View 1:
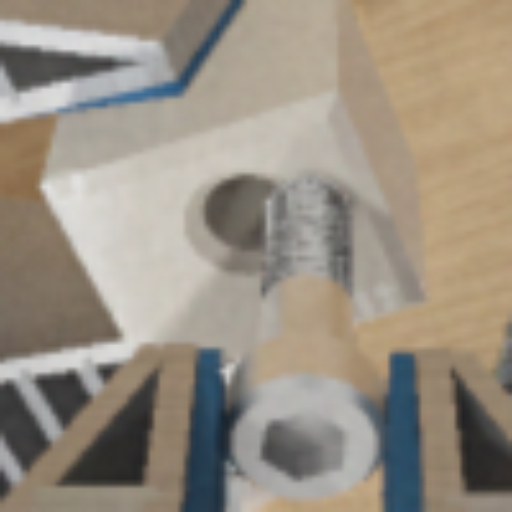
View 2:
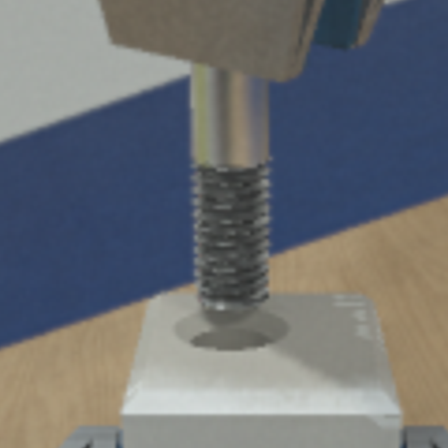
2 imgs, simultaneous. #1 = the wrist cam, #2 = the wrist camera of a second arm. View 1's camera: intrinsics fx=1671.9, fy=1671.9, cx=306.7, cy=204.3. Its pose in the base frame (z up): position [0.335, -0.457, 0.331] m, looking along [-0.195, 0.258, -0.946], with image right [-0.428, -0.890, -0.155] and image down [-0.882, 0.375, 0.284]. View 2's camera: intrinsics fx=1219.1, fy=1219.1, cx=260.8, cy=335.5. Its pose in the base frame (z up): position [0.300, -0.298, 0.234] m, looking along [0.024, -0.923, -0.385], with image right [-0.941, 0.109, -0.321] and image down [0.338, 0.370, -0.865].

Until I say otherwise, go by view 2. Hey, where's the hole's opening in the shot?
(231, 328)

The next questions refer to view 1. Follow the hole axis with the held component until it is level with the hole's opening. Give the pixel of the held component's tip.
(309, 204)

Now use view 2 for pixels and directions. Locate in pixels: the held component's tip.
(232, 299)

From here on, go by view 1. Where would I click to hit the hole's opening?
(247, 223)

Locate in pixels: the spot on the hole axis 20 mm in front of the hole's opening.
(238, 361)

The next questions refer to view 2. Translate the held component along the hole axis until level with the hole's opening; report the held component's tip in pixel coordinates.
(232, 307)

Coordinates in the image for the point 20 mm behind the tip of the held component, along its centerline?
(230, 109)

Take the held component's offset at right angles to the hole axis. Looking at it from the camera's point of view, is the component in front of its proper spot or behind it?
behind

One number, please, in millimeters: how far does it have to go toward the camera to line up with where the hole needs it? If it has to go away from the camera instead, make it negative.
+6.0 mm

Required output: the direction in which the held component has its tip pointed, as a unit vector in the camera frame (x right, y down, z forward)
[0.00, 0.93, 0.38]

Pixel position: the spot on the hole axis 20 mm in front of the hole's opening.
(229, 132)

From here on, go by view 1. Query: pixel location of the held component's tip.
(309, 210)
